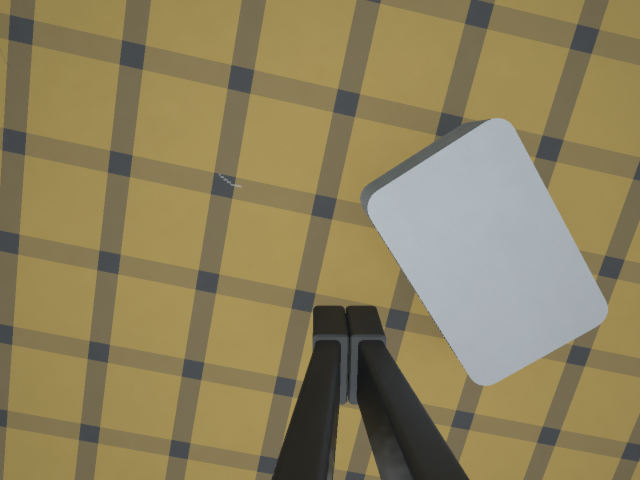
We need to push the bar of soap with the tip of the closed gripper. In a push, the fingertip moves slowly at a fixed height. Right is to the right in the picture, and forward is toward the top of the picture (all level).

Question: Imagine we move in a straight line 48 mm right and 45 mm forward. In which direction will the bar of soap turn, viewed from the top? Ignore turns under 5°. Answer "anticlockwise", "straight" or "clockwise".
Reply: clockwise

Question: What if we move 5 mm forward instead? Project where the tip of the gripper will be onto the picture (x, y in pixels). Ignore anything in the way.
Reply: [344, 322]
